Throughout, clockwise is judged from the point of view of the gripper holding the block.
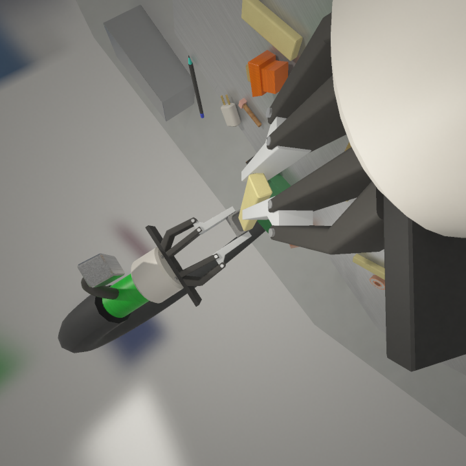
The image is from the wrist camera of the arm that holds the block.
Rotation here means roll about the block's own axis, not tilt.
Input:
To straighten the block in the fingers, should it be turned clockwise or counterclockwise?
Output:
Clockwise
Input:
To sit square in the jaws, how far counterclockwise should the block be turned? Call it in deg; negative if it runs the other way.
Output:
-19
